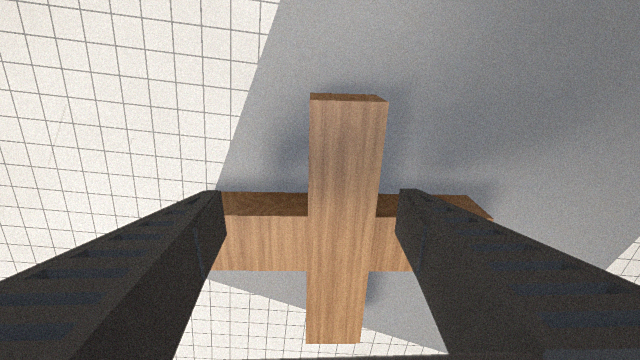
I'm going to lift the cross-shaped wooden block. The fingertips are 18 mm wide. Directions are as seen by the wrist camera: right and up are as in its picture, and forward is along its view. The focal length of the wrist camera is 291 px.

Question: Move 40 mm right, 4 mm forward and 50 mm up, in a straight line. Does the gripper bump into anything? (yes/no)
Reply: yes

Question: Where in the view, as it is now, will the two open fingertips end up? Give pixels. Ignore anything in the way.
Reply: [337, 76] and [501, 76]

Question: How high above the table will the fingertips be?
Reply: 9 mm
